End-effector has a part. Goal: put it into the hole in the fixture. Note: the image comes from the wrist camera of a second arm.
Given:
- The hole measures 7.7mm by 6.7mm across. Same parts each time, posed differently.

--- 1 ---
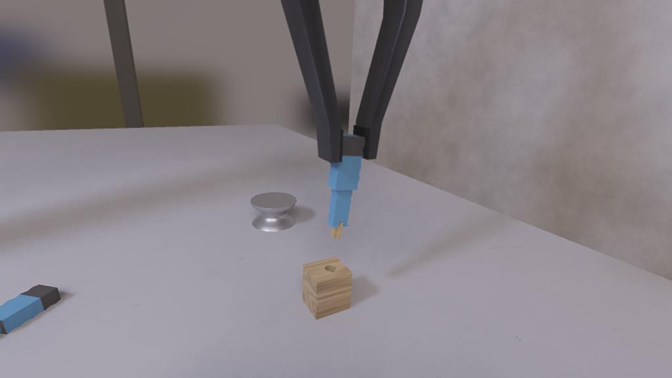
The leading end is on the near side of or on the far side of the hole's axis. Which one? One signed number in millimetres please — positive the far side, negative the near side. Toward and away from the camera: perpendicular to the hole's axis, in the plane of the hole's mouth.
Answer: -2.2
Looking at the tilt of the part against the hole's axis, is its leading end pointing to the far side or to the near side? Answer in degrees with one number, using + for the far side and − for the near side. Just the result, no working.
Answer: -3
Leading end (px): (335, 235)
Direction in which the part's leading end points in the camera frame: [-0.13, 0.95, 0.28]

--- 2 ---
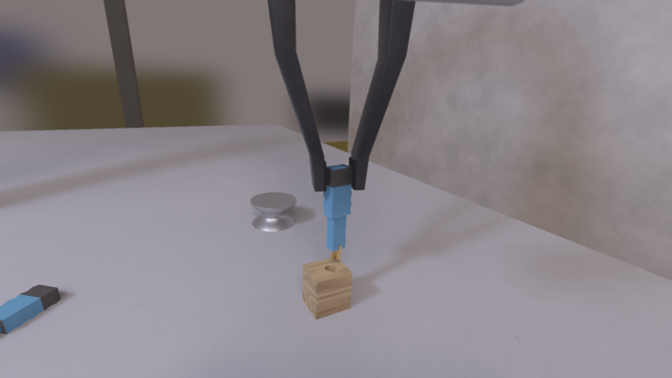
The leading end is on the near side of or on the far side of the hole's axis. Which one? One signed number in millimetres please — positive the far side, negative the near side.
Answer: 6.9
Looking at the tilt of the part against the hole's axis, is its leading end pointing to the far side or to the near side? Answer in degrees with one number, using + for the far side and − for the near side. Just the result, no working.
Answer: -1
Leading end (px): (335, 257)
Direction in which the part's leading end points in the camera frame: [-0.03, 0.95, 0.30]

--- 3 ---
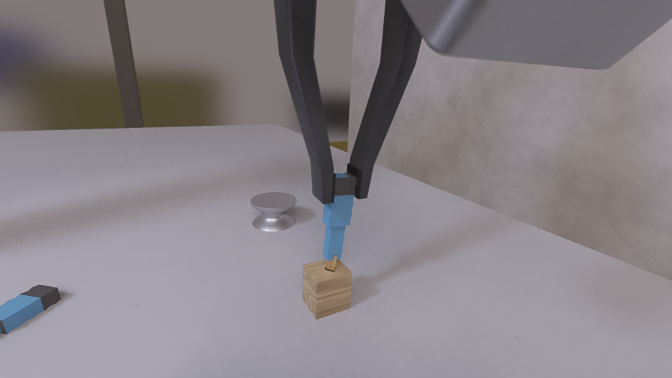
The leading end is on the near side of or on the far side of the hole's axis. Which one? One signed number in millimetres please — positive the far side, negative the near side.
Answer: 0.1
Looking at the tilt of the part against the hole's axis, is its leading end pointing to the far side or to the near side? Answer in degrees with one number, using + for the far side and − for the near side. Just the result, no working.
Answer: -1
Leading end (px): (330, 267)
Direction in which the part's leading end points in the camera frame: [-0.12, 0.95, 0.30]

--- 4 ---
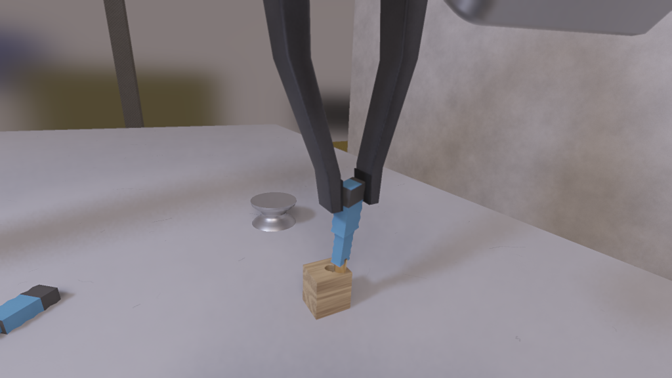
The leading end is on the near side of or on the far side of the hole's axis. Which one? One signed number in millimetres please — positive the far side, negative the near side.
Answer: -2.6
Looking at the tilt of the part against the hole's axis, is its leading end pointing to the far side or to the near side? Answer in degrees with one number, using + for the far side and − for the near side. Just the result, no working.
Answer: 9
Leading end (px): (338, 269)
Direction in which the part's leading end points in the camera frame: [-0.11, 0.88, 0.46]
